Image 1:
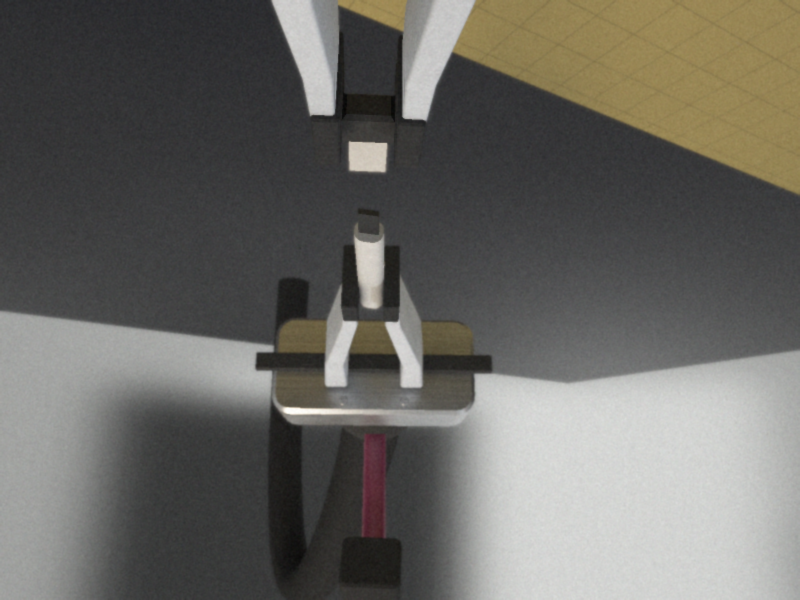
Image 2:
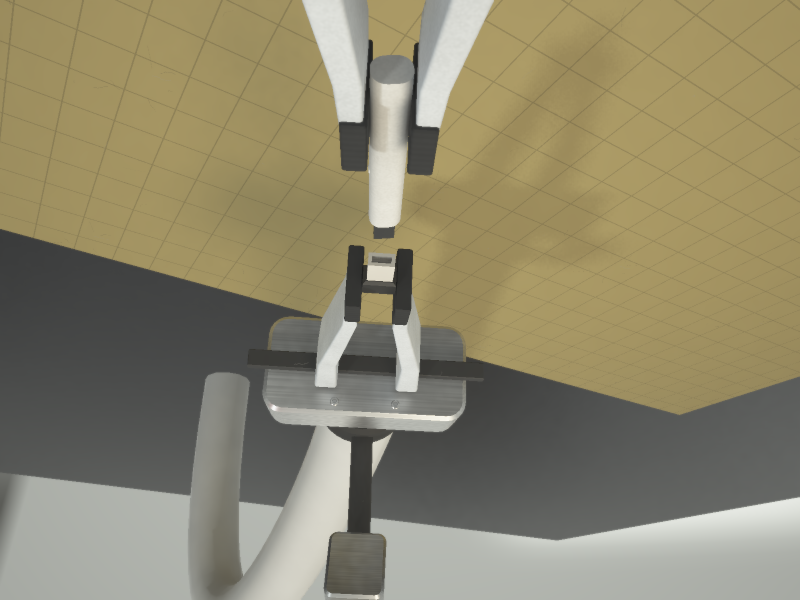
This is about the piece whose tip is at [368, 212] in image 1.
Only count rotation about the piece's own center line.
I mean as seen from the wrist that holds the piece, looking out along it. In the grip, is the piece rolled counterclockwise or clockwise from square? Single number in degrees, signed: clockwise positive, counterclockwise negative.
-7
